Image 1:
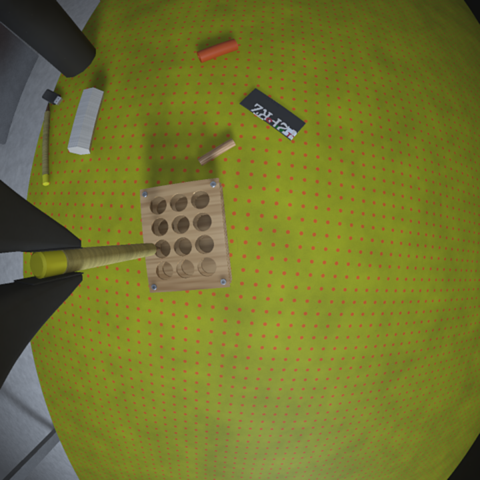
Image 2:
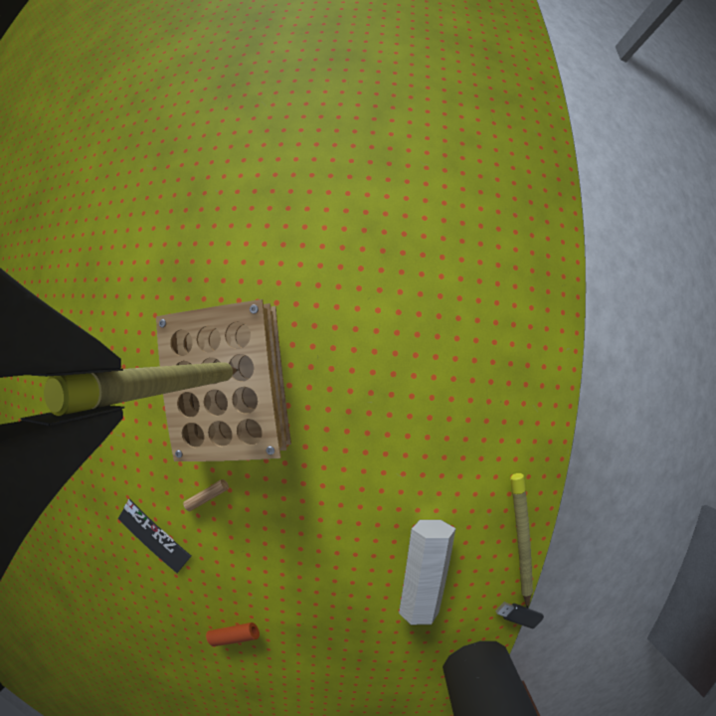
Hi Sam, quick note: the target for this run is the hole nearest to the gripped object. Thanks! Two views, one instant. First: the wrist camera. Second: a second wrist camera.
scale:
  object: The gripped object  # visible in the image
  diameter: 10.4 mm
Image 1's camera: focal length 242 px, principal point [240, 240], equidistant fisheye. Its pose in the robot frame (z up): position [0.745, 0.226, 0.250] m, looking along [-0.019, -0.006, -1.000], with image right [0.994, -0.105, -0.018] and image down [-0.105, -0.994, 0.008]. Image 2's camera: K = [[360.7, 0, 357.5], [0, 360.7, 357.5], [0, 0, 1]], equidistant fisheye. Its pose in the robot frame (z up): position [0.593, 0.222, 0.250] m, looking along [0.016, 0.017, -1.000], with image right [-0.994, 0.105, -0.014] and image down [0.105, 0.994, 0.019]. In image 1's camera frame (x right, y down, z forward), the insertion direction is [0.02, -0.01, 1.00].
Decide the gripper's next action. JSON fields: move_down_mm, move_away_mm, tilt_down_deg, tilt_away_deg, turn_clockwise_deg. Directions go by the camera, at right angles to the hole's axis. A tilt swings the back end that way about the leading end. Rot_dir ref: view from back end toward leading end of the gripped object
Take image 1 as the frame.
{"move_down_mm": 1.0, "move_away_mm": 0.1, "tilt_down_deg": 0, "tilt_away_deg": 0, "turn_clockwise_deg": 0}
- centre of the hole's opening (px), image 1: [161, 248]
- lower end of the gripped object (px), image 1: [159, 248]
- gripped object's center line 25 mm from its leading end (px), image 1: [149, 249]
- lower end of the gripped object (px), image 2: [237, 370]
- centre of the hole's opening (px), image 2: [240, 367]
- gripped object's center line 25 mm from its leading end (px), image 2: [221, 372]
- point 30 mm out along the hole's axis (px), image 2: [222, 370]
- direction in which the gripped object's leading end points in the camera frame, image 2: [0.02, -0.01, 1.00]
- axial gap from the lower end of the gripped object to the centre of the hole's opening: 6.3 mm
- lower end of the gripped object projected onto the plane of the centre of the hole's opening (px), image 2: [240, 369]
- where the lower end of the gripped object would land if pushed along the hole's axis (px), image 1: [161, 247]
